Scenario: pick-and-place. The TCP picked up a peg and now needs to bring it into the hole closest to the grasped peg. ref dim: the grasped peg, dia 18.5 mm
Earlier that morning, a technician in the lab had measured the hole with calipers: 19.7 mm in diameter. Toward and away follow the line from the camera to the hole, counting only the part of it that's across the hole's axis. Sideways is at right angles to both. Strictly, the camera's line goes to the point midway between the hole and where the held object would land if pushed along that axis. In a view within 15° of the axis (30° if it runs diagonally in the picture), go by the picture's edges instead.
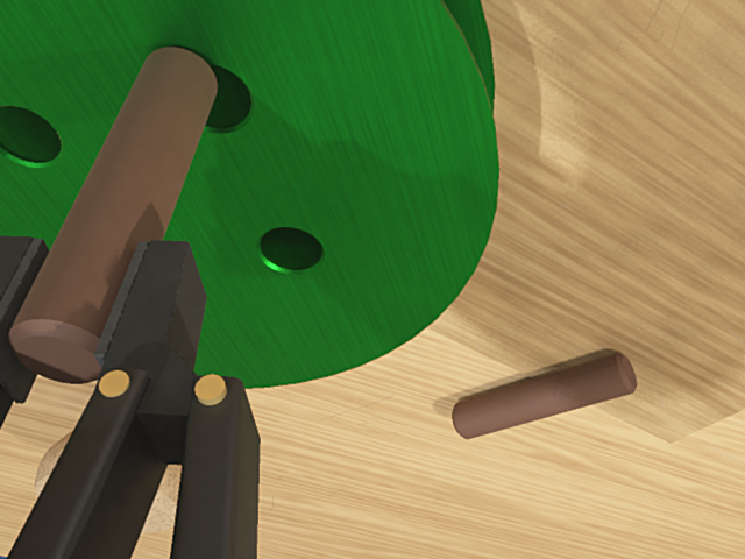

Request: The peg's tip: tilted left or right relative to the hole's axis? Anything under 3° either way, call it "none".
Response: none

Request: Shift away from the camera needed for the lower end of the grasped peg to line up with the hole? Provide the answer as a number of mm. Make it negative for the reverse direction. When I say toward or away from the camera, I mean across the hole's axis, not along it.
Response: 3

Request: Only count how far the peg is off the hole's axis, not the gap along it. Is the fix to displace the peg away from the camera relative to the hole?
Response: Yes

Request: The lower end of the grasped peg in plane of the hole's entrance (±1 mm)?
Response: Yes
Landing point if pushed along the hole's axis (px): (182, 75)
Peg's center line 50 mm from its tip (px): (122, 214)
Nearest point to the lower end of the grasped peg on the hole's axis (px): (212, 100)
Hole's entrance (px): (212, 99)
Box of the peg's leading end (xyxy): [152, 50, 211, 100]
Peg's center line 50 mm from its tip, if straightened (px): (122, 214)
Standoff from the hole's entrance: 0 mm
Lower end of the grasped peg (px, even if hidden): (182, 75)
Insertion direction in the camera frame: [0.08, -0.75, 0.65]
